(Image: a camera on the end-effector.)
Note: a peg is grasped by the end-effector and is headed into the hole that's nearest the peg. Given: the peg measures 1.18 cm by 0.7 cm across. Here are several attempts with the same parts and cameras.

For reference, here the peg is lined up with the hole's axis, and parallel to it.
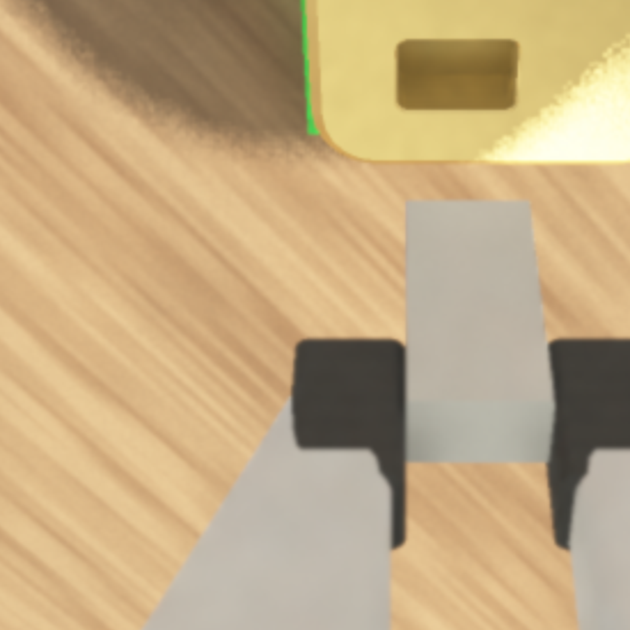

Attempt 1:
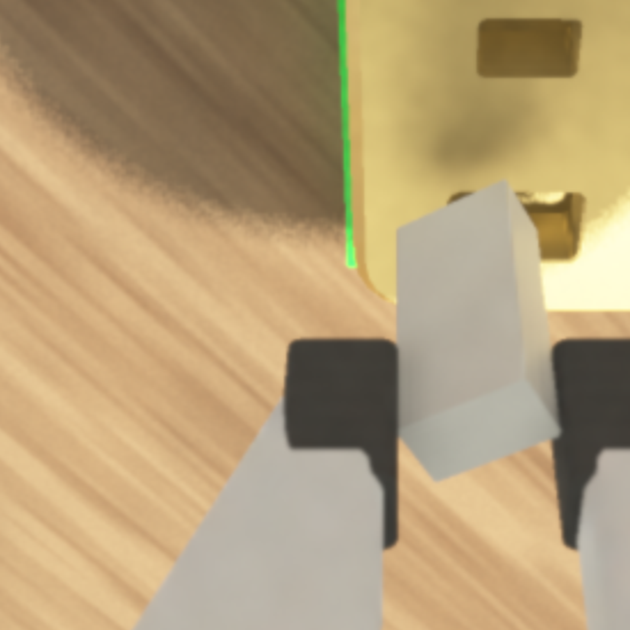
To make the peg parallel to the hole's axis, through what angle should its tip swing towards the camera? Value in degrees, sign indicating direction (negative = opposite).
2.5
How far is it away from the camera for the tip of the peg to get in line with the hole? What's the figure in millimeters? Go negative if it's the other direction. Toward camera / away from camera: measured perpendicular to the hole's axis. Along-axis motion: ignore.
5.4
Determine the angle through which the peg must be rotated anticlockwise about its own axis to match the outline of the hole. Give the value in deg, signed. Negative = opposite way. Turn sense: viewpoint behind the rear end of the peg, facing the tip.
-29.2
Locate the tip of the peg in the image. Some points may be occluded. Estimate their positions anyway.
(466, 230)
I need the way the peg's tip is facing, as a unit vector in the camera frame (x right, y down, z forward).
[0.00, -0.68, 0.74]
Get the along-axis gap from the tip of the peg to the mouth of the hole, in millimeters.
6.5

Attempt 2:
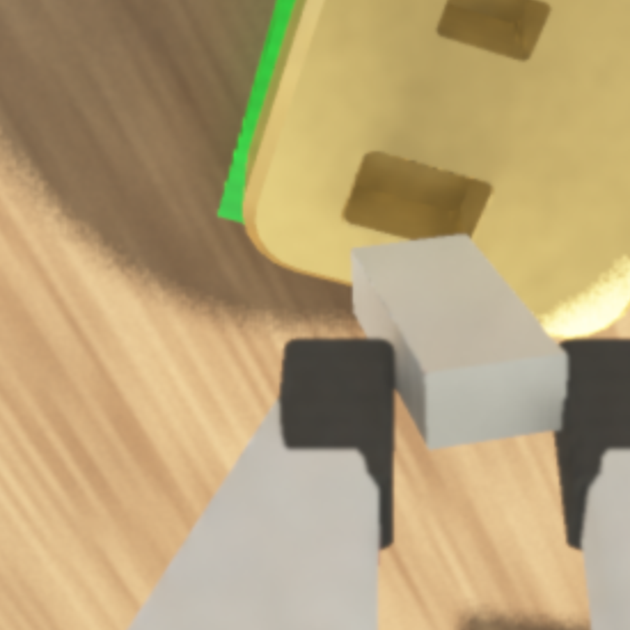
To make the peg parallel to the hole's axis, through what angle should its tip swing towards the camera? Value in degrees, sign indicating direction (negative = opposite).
11.2
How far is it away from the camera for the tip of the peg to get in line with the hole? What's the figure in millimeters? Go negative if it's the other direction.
-3.3
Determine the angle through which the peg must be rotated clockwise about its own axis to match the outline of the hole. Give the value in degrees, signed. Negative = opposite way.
19.3
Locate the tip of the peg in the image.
(410, 274)
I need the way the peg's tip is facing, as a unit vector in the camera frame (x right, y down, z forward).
[-0.24, -0.44, 0.86]
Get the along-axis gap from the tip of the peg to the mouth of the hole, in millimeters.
7.3

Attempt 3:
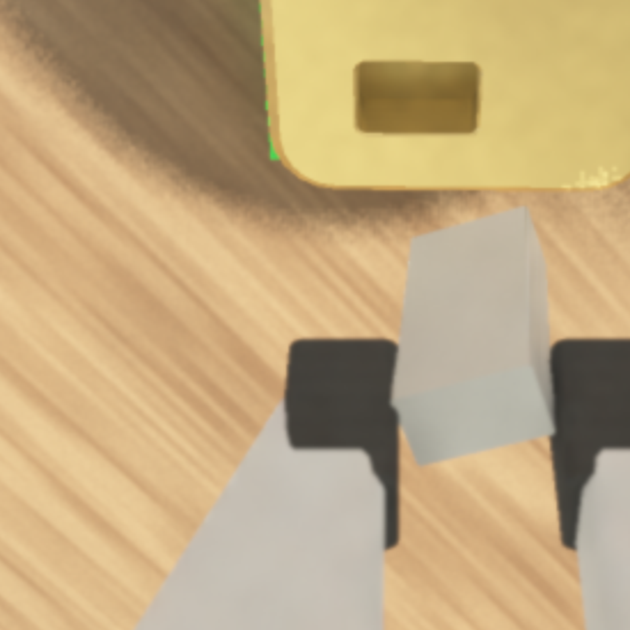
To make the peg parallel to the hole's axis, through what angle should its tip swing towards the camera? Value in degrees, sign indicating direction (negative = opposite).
6.3
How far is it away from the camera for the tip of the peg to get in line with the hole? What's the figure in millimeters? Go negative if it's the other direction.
-3.6
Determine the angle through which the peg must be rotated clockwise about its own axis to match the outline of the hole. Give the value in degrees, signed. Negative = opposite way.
19.7
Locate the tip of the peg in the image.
(478, 252)
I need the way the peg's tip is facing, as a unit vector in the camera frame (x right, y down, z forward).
[0.06, -0.56, 0.82]
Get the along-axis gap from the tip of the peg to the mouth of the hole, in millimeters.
24.4

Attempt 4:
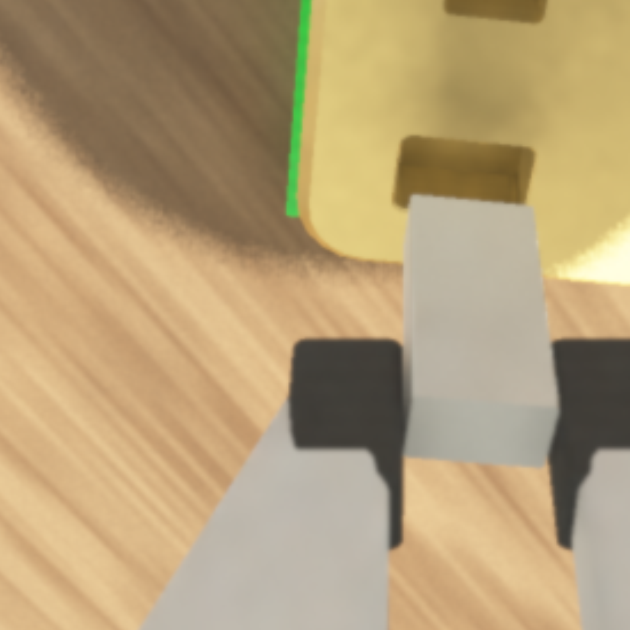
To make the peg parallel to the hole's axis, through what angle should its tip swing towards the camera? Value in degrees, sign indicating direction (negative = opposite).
0.0
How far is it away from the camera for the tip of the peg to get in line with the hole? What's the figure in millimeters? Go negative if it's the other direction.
0.1
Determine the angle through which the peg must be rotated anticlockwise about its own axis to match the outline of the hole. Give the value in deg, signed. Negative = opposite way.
0.0
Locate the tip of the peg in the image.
(467, 230)
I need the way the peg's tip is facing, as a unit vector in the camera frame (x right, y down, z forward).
[0.00, -0.68, 0.73]
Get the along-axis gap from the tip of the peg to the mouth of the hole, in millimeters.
8.8
